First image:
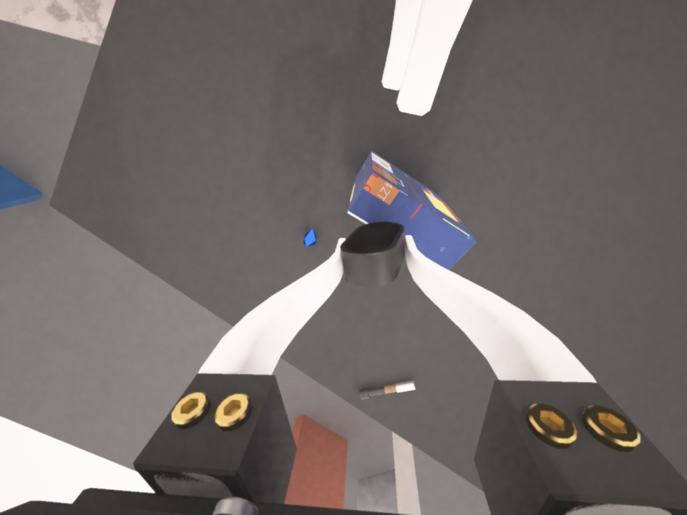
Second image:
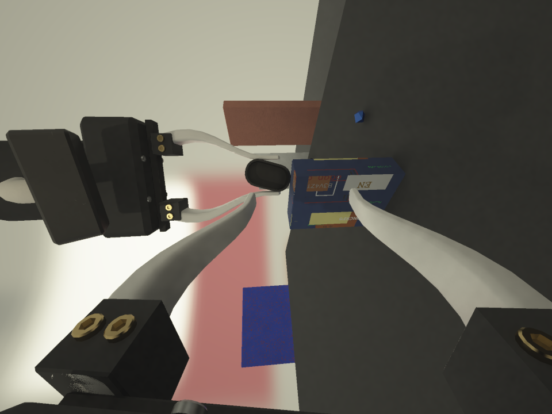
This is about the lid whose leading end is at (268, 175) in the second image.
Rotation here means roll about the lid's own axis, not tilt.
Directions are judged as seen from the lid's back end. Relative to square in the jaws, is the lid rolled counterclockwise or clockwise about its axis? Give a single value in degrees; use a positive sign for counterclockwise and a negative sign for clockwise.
16
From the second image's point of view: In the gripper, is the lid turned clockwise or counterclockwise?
clockwise
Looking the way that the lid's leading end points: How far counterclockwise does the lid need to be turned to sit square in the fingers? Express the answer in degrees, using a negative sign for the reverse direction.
-16
